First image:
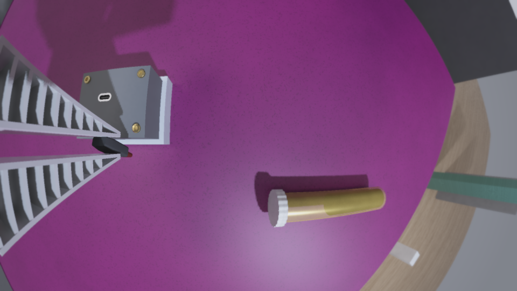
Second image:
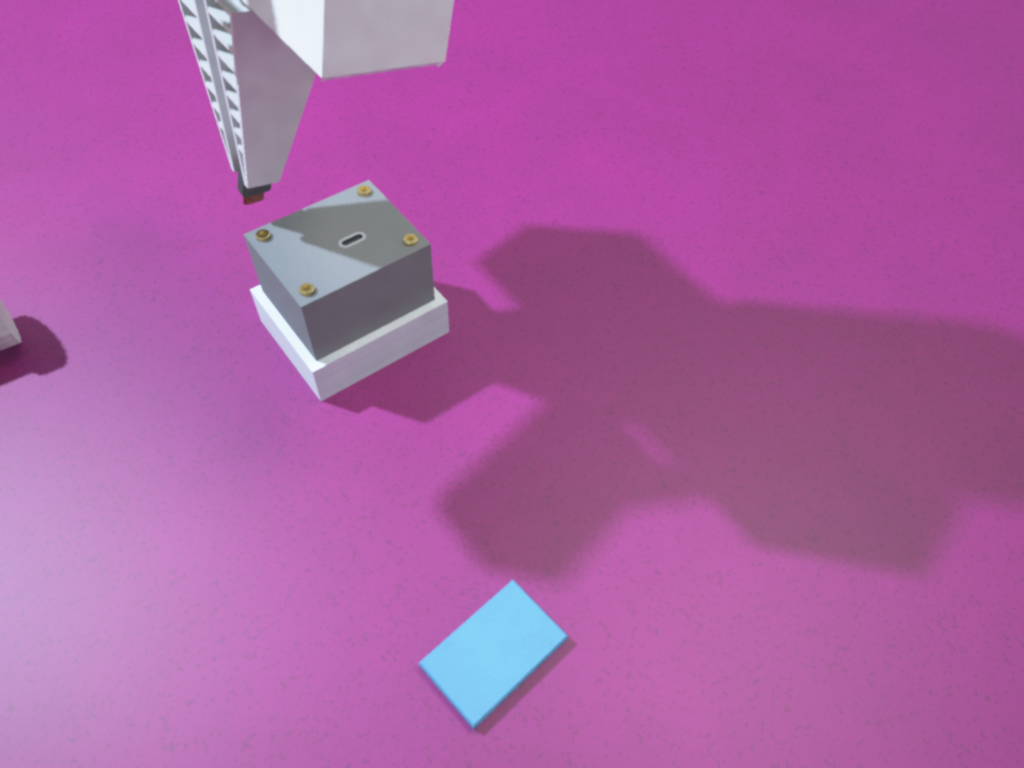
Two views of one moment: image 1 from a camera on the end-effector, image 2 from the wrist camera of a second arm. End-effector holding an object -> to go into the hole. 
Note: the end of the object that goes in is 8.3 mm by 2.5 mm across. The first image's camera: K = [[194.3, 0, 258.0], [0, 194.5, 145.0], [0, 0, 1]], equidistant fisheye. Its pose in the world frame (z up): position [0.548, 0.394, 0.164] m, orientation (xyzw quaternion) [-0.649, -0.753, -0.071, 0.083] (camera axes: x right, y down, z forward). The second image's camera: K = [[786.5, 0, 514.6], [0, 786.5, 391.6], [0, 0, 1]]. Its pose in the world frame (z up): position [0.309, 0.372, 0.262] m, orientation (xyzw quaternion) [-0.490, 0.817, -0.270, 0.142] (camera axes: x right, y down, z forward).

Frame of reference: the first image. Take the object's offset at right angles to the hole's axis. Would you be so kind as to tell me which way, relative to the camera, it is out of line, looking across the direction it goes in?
Toward the camera
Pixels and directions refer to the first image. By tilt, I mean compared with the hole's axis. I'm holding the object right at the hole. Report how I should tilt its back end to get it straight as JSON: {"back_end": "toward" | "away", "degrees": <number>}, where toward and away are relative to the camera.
{"back_end": "toward", "degrees": 12}
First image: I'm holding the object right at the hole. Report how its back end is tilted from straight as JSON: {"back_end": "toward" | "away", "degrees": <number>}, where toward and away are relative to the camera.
{"back_end": "away", "degrees": 12}
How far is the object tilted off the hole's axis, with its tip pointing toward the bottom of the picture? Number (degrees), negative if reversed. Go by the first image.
15
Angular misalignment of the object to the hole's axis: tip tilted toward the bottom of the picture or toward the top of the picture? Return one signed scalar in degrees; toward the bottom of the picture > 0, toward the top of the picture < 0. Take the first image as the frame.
15
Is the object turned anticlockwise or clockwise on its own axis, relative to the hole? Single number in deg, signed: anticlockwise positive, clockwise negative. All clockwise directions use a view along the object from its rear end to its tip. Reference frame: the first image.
0
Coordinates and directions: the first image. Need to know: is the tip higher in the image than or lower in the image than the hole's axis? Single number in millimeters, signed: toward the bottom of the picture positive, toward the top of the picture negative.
31.6
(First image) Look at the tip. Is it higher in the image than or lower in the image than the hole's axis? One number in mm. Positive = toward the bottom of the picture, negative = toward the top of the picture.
31.6
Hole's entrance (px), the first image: (104, 97)
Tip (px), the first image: (127, 155)
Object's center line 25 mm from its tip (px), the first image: (100, 142)
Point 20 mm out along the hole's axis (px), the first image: (87, 89)
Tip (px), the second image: (253, 200)
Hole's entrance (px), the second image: (352, 239)
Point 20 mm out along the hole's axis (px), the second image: (344, 198)
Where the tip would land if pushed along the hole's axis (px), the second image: (255, 208)
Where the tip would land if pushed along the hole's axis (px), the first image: (129, 155)
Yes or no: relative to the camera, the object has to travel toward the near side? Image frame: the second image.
Yes
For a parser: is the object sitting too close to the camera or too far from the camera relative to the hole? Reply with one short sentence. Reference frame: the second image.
It is too far from the camera.
